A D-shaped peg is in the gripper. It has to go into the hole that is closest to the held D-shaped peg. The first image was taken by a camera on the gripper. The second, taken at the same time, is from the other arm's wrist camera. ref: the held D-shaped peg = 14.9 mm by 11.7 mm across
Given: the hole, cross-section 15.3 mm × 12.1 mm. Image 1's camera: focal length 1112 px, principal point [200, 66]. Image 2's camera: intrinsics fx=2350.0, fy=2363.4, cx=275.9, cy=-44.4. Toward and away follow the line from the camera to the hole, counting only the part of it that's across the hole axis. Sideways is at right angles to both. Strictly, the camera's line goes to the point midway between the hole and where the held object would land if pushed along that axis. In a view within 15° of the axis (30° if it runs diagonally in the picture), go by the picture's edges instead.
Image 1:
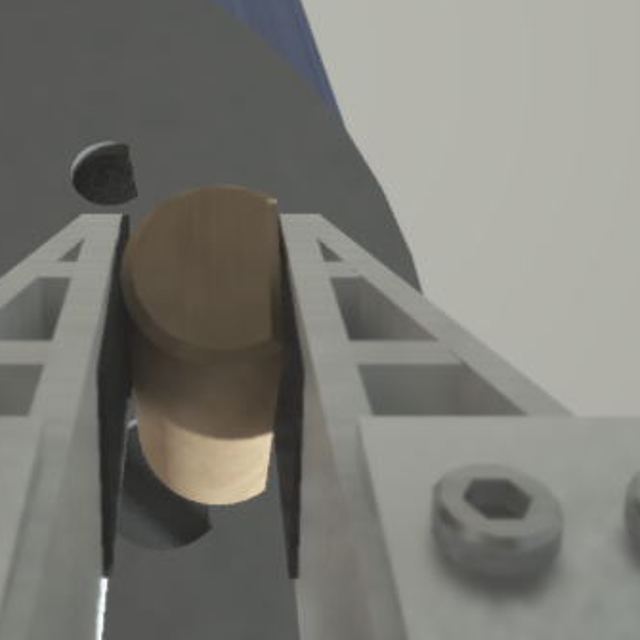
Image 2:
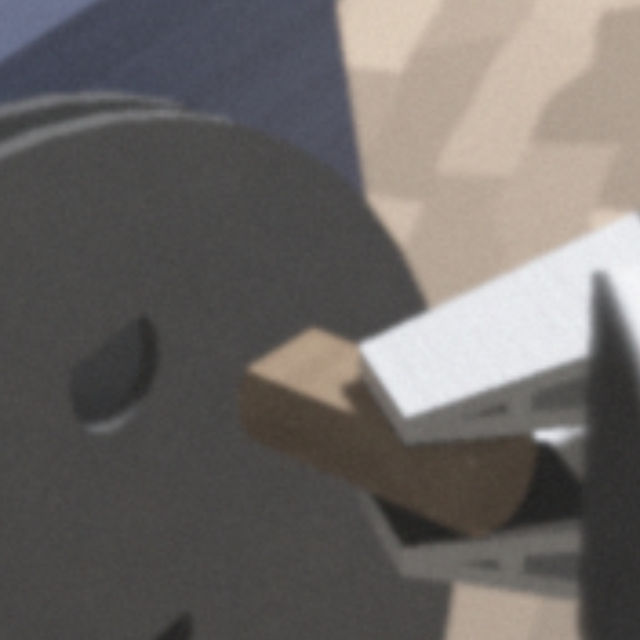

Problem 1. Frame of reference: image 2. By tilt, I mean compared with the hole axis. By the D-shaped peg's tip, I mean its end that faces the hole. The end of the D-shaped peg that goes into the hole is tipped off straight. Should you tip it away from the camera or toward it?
away

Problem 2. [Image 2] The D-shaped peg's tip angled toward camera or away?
toward

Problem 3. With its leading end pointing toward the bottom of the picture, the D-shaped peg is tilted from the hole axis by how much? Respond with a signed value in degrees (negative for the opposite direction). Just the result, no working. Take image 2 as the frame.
0

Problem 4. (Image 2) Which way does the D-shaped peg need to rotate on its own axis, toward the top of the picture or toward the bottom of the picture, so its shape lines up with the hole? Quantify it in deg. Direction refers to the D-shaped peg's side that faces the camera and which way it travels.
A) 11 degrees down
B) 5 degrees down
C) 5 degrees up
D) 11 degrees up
A

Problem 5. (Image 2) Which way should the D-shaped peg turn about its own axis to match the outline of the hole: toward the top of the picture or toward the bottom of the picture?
Down
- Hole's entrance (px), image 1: [162, 478]
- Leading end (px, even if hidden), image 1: [217, 427]
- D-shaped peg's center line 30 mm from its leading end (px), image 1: [222, 275]
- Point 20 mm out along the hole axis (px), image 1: [164, 401]
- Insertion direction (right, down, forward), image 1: [-0.04, 0.66, 0.75]
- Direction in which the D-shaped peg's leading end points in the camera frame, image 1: [0.00, 0.62, 0.78]
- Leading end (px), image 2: [274, 378]
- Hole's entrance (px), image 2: [115, 370]
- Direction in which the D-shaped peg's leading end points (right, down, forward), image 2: [-0.78, -0.21, 0.59]
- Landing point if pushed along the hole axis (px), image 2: [134, 322]
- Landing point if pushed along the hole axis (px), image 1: [207, 512]

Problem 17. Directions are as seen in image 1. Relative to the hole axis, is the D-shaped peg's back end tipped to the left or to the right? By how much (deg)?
Left, 2 degrees

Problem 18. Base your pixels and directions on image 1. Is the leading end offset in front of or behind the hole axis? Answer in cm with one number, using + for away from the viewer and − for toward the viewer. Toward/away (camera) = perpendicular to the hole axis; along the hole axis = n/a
-0.33

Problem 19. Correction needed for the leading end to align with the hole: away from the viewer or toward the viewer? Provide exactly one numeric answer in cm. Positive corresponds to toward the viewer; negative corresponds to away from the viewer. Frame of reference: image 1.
-0.33
